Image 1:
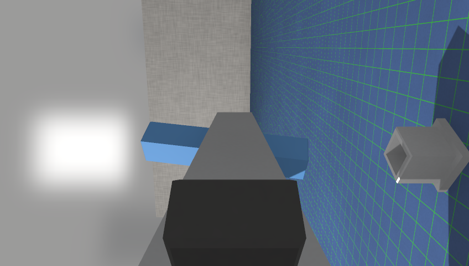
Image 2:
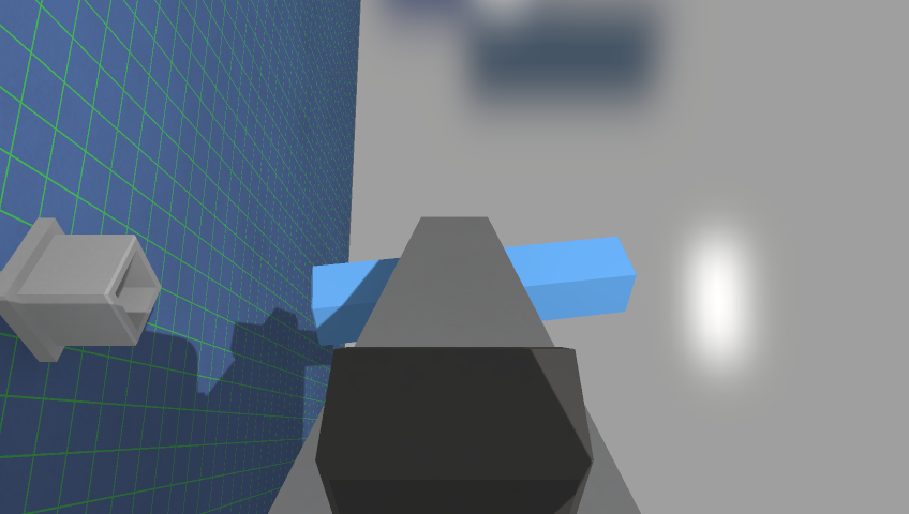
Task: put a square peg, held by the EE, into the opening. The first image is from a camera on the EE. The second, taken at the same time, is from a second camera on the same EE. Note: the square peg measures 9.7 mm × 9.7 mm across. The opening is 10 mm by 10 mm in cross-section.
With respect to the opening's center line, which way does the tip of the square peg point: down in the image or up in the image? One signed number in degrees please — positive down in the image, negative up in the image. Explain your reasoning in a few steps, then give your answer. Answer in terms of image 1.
Tip at (306, 159)
50 mm back along its center line: (160, 142)
If it were straight, that would be at (155, 159)
The difference has a component of 17.0 px up in the image
At about 2.96 px/mm, that's 17.0 / 2.96 = 5.7 mm
Its tail end leans asin(5.7 / 50) = 7° that way, so its tip points down in the image
Final answer: 7
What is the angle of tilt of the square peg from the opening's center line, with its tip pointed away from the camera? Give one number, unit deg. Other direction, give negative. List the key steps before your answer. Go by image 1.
If it were straight, the square peg would be seen about 78° from end-on
It's seen about 83° from end-on
Its tail end leans 83 - 78 = 5° away from the camera, so its tip points towards the camera
Final answer: -5
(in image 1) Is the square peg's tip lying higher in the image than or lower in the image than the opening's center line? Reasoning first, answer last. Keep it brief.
Tip at (306, 159), opening at (395, 154)
Gap along the axis ≈ 31.1 mm
Pushed straight in, it lands at (399, 159)
Its miss has a component of 4.1 px down in the image
Scale that way ≈ 3.0 px/mm
Offset = 4.1 / 3.0 = 1.4 mm
Final answer: Lower
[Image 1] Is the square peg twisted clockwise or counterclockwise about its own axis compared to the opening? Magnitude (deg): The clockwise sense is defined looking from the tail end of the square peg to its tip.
1° clockwise
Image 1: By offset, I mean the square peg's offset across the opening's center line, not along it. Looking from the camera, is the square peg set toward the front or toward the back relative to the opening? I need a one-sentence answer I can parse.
It is set toward the front.
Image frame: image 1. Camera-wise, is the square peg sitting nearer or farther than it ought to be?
nearer
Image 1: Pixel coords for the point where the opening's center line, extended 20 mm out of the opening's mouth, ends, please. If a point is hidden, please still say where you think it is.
(336, 154)
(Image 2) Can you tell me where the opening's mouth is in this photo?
(137, 290)
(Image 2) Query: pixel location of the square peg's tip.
(315, 306)
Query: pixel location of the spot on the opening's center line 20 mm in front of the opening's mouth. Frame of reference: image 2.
(253, 290)
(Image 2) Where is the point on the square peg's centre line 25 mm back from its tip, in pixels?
(460, 290)
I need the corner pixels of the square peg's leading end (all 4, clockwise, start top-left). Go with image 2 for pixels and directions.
(311, 266), (319, 303), (319, 346), (310, 309)
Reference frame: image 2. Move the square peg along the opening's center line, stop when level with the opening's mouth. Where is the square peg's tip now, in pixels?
(133, 306)
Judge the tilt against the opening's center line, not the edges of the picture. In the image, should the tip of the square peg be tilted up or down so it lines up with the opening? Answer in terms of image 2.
up
